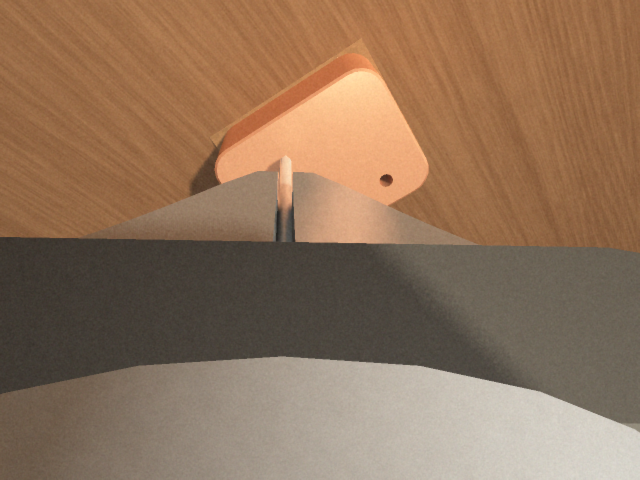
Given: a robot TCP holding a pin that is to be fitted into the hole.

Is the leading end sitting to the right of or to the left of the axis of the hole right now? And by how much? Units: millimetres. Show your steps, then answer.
Leading end at (285, 156), hole at (386, 180)
Gap along the axis ≈ 2.5 mm
Pushed straight in, it lands at (285, 153)
Its miss has a component of 92.2 px to the left
Scale that way ≈ 3.52 px/mm
Offset = 92.2 / 3.52 = 26.2 mm
Answer: Left, 26.2 mm

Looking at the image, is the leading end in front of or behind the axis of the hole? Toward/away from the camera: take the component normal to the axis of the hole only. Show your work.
Leading end at (285, 156), hole at (386, 180)
Gap along the axis ≈ 2.5 mm
Pushed straight in, it lands at (285, 153)
Its miss has a component of 49.3 px toward the viewer
Scale that way ≈ 3.29 px/mm
Offset = 49.3 / 3.29 = 15.0 mm
Answer: In front
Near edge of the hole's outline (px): (385, 174)
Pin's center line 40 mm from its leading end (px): (284, 222)
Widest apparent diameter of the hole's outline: 14 px
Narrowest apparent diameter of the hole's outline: 12 px
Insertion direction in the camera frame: [-0.05, -0.49, 0.87]
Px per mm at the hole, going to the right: 3.5
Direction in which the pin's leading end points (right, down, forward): [-0.05, -0.49, 0.87]
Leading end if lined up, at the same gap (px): (387, 183)
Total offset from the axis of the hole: 30.2 mm
